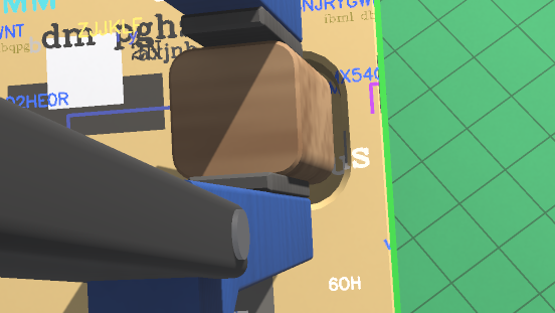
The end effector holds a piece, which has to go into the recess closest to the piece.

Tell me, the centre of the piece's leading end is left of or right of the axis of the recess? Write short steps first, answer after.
Tip at (277, 130), recess at (268, 133)
Gap along the axis ≈ 2.6 mm
Pushed straight in, it lands at (278, 133)
Its miss has a component of 10.9 px right
Scale that way ≈ 6.29 px/mm
Offset = 10.9 / 6.29 = 1.7 mm
Answer: Right
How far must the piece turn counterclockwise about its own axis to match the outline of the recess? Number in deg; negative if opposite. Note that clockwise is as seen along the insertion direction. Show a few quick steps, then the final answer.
Across its tip, its midline runs from (274, 77) to (280, 183)
Matched to the recess, that would run from (274, 78) to (280, 183)
So it's rolled about 1° clockwise
Answer: 1
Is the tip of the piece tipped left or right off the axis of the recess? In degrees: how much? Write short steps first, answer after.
Tip at (277, 130)
20 mm back along its center line: (246, 116)
If it were straight, that would be at (265, 109)
The difference has a component of 18.6 px left
At about 7.32 px/mm, that's 18.6 / 7.32 = 2.5 mm
Its rear end leans asin(2.5 / 20) = 7° that way, so its tip points right
Answer: Right, 7°
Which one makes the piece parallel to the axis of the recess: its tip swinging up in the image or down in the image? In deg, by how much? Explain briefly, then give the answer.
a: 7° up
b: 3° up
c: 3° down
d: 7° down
Tip at (277, 130)
20 mm back along its center line: (246, 116)
If it were straight, that would be at (265, 109)
The difference has a component of 6.6 px down in the image
At about 7.3 px/mm, that's 6.6 / 7.3 = 0.9 mm
Its rear end leans asin(0.9 / 20) = 3° that way, so its tip points up in the image
Answer: c
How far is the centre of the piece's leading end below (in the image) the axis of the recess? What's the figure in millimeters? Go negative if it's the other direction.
0.0
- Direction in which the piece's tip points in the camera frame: [0.26, 0.02, 0.97]
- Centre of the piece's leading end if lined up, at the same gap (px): (266, 130)
